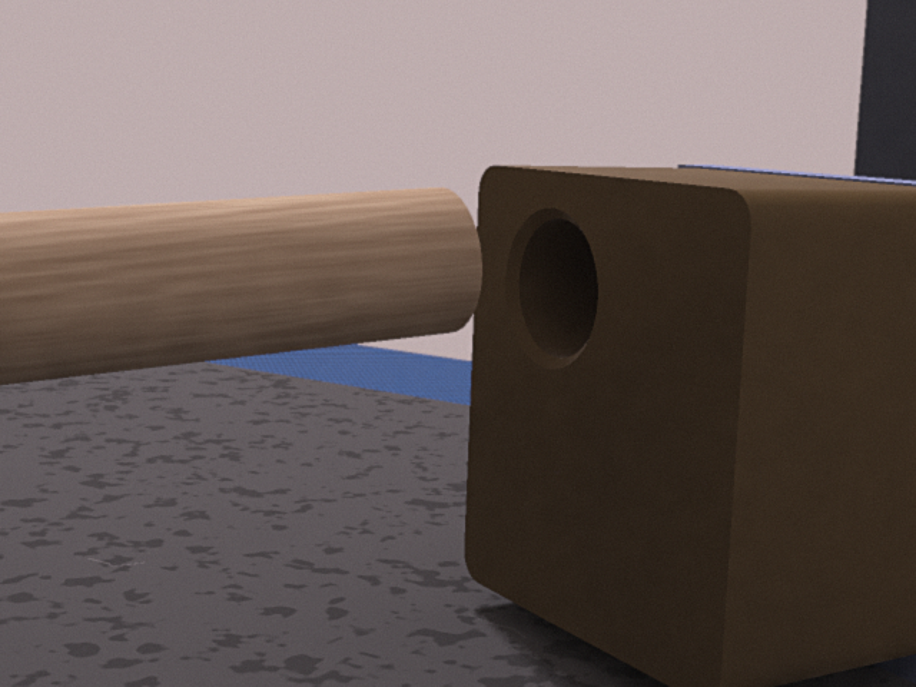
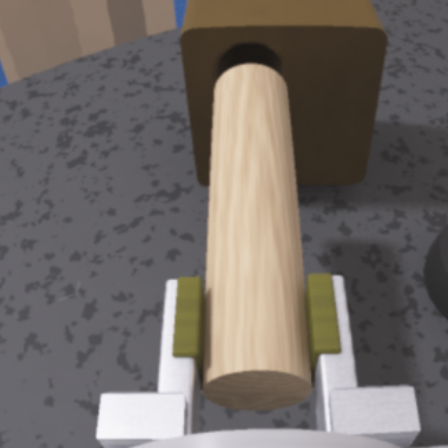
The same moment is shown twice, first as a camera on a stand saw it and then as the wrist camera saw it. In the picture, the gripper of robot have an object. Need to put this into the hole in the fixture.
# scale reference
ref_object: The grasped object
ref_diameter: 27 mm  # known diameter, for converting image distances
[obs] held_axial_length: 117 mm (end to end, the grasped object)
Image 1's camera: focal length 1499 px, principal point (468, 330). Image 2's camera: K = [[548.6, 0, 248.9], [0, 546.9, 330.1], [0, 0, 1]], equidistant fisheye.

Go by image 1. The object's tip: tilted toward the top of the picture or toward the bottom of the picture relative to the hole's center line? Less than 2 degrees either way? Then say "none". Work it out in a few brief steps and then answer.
Tip at (443, 260)
50 mm back along its center line: (186, 282)
If it were straight, that would be at (186, 266)
The difference has a component of 16.2 px toward the bottom of the picture
At about 5.99 px/mm, that's 16.2 / 5.99 = 2.7 mm
Its tail end leans asin(2.7 / 50) = 3° that way, so its tip points toward the top of the picture
Answer: Up
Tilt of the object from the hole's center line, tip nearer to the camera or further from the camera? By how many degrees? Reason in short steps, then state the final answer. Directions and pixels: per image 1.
If it were straight, the object would be seen about 59° from end-on
It's seen about 60° from end-on
Its tail end leans 60 - 59 = 1° further from the camera, so its tip points nearer to the camera
Answer: Nearer, 1 degree
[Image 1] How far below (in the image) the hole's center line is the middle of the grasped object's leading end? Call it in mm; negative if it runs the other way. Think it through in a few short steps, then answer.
Tip at (443, 260), hole at (549, 288)
Gap along the axis ≈ 24.3 mm
Pushed straight in, it lands at (551, 257)
Its miss has a component of 31.0 px toward the top of the picture
Scale that way ≈ 5.18 px/mm
Offset = 31.0 / 5.18 = 6.0 mm
Answer: -6.0
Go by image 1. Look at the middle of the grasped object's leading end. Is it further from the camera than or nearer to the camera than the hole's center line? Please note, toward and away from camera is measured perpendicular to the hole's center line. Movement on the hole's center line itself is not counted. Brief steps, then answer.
Image 1: tip at (443, 260), hole at (549, 288)
Image 2: tip at (250, 93), hole at (250, 73)
Let g be the gap along the axis, d the offset away from image 1's camera, and s the offset downward in image 1
s ≈ -6.0 mm
In image 1 it looks 19.4 mm out along the axis: 0.82 g + 0.57 d + 0.01 s = 19.4
In image 2 it looks 0.1 mm across the axis (right is positive): -0.99 d + 0.13 s = 0.1
Solving: g = 24.3 mm, d = -0.9 mm
Answer: Nearer
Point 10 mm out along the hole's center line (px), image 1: (506, 290)
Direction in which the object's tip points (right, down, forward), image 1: [0.85, -0.10, 0.52]
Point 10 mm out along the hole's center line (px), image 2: (250, 86)
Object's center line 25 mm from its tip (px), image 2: (251, 136)
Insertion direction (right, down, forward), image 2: [-0.01, -0.85, 0.52]
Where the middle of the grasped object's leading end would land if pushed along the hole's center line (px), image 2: (249, 61)
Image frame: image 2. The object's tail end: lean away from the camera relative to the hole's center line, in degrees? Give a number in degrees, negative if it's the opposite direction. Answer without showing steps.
+3
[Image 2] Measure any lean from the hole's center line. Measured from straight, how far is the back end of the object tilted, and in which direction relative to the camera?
3°, away from the camera
